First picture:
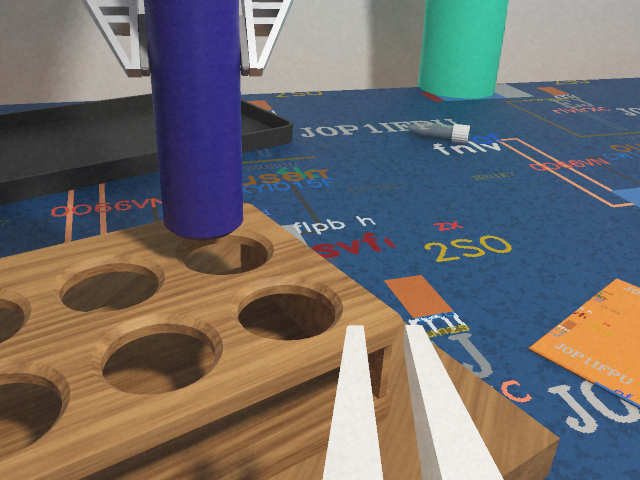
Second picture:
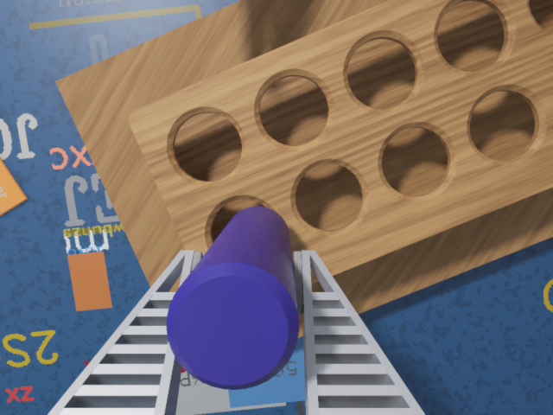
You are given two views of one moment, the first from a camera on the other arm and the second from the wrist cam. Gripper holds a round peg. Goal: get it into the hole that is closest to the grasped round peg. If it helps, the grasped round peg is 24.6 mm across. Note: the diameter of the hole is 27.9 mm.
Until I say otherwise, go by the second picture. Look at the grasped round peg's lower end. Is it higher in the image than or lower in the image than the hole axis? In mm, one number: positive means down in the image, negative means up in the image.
-0.4

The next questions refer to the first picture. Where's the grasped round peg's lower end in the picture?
[204, 225]

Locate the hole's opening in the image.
[225, 249]

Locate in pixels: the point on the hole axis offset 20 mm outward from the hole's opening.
[223, 193]

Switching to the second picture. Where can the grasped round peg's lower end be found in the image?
[257, 237]

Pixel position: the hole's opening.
[243, 233]

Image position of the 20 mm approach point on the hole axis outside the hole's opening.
[239, 243]

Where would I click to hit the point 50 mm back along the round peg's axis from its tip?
[248, 272]

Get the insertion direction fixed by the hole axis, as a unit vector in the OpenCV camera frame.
[0.00, -0.11, 0.99]

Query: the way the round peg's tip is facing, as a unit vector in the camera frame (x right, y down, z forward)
[0.00, -0.11, 0.99]

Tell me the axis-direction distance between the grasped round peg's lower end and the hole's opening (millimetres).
9.5 mm

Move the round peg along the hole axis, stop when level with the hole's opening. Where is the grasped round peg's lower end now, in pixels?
[259, 232]

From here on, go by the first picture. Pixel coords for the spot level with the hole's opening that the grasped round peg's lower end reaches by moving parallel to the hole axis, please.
[205, 251]

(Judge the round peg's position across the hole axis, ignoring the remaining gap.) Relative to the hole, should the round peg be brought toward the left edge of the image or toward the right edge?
It should be brought toward the right edge.

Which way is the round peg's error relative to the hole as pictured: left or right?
Left
